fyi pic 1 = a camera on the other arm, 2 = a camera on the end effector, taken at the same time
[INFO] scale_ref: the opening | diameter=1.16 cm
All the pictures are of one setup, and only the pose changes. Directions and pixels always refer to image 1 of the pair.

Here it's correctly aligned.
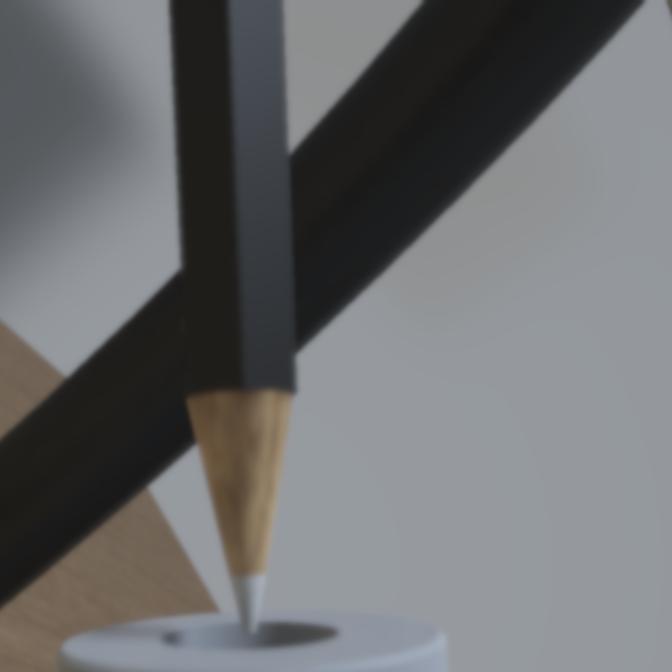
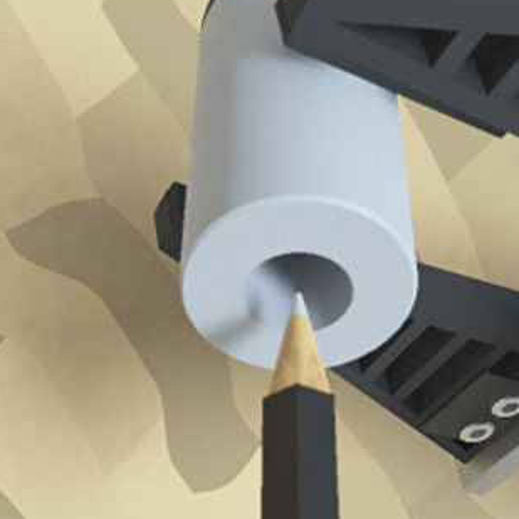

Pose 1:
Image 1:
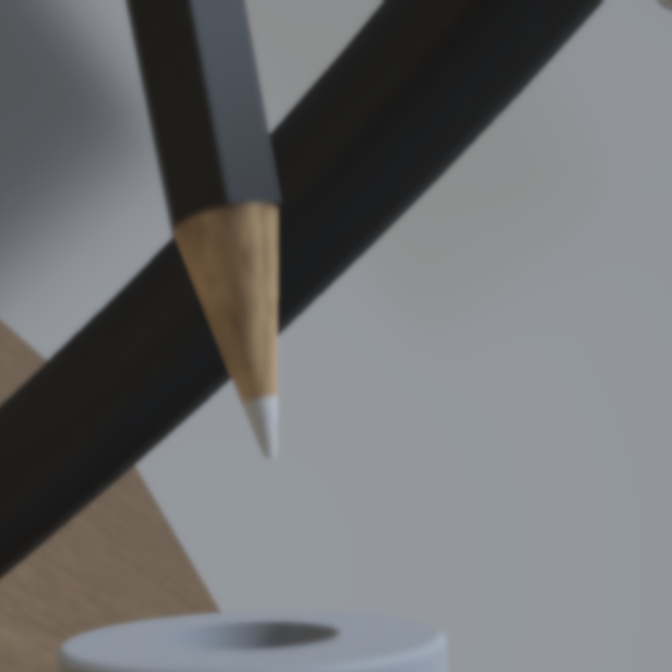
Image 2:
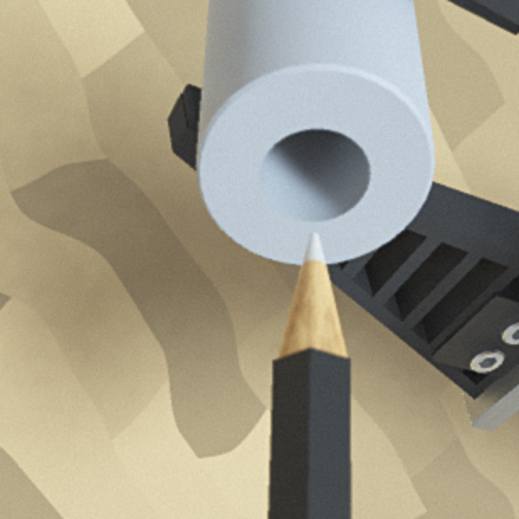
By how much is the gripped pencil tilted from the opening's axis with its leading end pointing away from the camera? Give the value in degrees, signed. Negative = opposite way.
+4
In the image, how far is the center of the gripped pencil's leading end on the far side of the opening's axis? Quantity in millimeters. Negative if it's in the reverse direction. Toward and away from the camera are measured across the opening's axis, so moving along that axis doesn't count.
+1.5
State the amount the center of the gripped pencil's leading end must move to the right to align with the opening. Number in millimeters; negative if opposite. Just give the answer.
-1.8
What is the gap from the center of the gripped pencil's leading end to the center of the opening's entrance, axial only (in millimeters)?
11.4
